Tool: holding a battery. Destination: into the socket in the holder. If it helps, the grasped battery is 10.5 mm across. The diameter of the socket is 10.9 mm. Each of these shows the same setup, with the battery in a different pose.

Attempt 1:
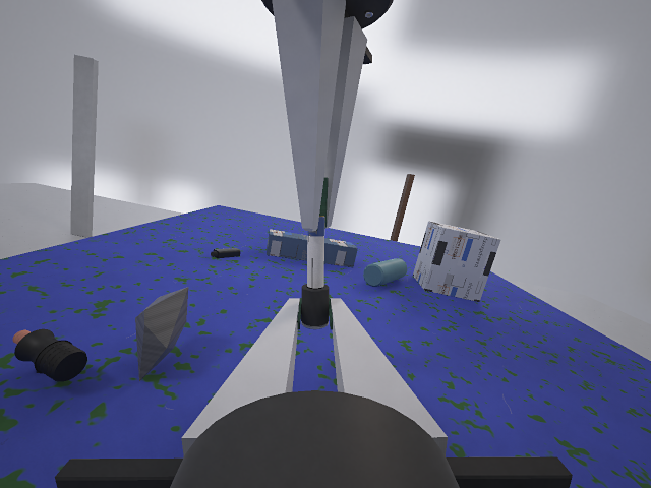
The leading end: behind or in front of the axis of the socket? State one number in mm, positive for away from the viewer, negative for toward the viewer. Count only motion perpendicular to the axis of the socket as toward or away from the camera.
0.0
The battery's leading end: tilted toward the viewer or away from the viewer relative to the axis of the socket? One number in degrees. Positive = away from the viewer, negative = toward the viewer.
0.2
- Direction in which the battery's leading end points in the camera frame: [-0.02, 0.99, 0.16]
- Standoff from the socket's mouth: 0.2 mm

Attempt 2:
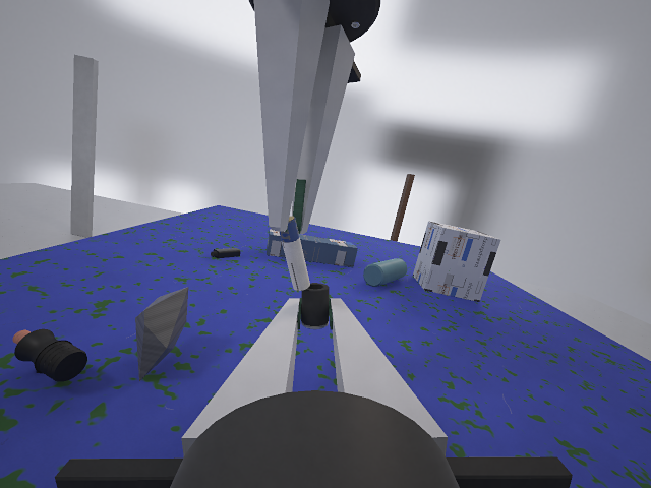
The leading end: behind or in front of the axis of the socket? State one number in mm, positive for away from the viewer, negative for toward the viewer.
-5.3
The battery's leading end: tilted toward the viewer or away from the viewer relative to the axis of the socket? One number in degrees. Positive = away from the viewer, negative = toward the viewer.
15.7
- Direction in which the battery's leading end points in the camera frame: [0.18, 0.89, 0.41]
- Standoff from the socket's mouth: 1.7 mm

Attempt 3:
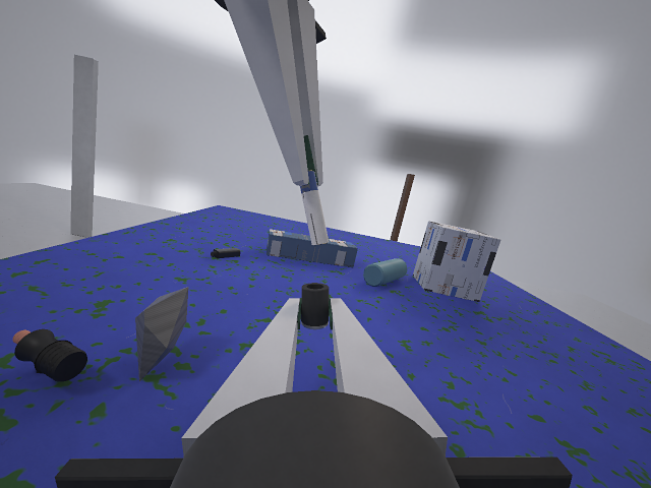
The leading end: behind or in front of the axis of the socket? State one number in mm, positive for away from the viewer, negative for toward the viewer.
-1.2
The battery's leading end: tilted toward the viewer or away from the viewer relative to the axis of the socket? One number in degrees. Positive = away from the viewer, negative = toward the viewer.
-6.3
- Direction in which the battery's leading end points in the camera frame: [0.20, 0.98, 0.04]
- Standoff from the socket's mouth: 27.1 mm

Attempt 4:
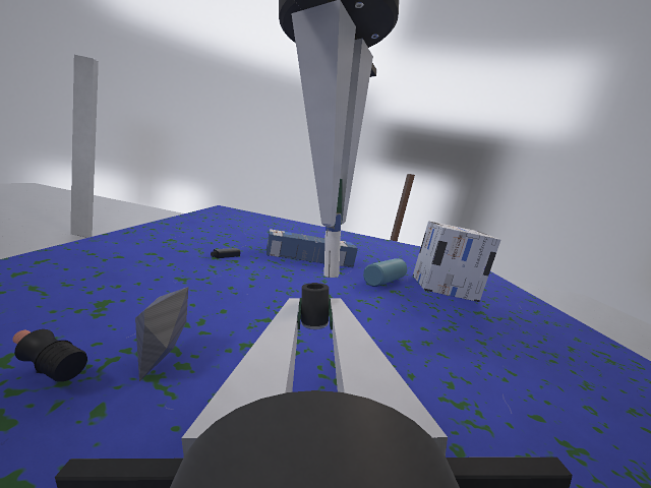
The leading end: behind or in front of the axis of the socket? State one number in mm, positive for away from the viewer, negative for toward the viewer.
23.6
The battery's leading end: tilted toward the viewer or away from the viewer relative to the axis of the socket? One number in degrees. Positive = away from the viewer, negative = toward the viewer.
1.5
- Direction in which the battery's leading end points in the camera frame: [-0.03, 0.98, 0.18]
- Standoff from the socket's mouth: 0.9 mm

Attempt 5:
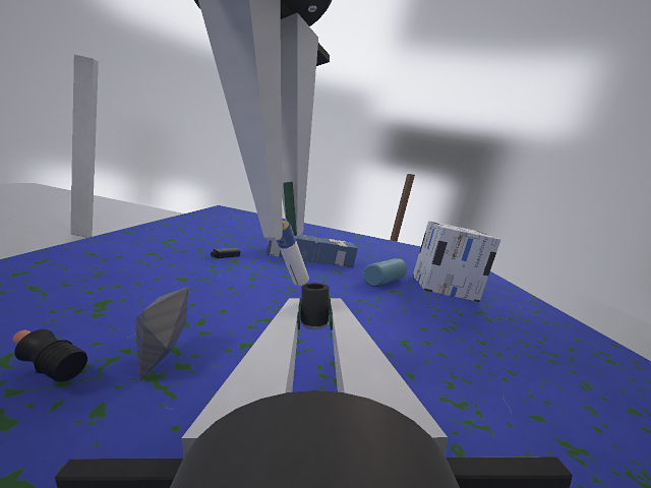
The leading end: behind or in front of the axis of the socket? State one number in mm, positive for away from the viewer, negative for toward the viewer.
4.8
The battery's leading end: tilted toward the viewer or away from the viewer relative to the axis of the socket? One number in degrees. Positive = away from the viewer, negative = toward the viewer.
31.0
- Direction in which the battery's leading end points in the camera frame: [0.22, 0.75, 0.63]
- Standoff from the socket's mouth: 2.8 mm

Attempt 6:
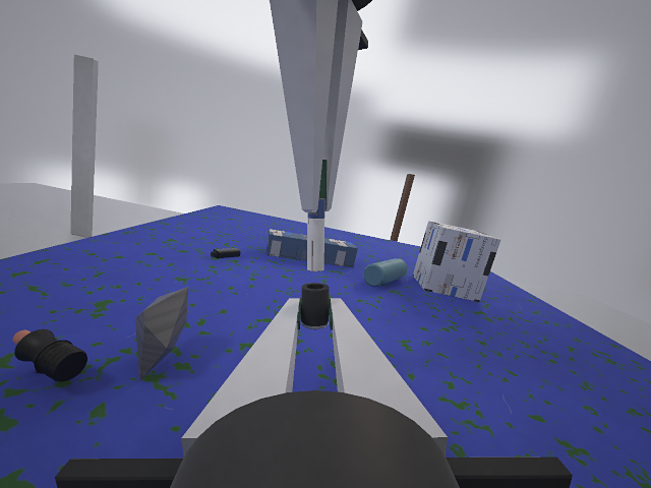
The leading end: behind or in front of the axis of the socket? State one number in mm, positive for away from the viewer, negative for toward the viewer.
0.0
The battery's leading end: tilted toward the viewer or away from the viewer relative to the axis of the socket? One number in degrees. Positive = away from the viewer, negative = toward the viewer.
0.0
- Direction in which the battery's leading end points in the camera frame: [-0.01, 0.99, 0.15]
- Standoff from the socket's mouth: 10.7 mm

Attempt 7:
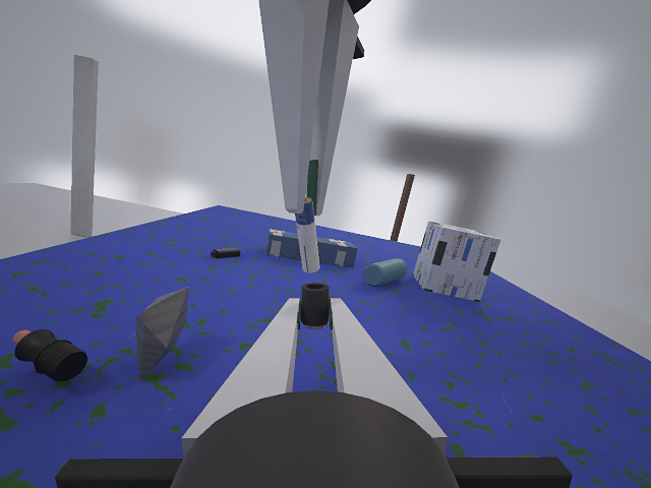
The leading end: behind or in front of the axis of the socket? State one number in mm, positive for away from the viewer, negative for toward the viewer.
-3.5
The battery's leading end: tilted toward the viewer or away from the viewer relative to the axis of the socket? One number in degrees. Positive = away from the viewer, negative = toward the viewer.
21.2
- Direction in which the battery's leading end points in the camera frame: [0.09, 0.86, 0.50]
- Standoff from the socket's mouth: 12.4 mm

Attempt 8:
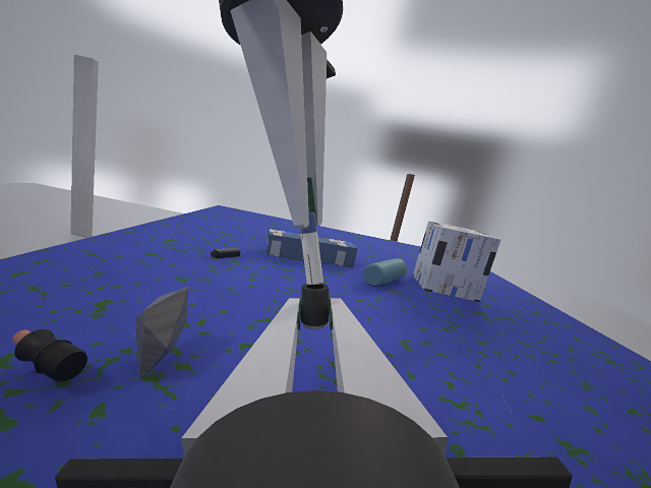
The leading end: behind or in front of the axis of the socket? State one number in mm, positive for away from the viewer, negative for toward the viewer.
2.4
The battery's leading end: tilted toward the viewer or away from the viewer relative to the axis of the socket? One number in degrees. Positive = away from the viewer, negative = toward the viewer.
-5.5
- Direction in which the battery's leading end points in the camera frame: [0.12, 0.99, 0.06]
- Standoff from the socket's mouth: 1.4 mm
